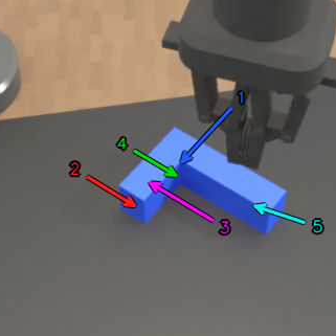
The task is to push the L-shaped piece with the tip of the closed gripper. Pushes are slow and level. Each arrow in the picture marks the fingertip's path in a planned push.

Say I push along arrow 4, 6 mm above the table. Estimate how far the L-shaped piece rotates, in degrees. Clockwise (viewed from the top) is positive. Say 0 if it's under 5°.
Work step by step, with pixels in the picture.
The push goes from (134, 151) to (175, 175).
In the picture, it goes mostly right.
The center of mass is at (198, 181). Projected to the push's height, it's at (198, 188).
The push's line passes through the center of mass.
Pushing right, through the center of mass, slides it with almost no turn.
Answer: 0
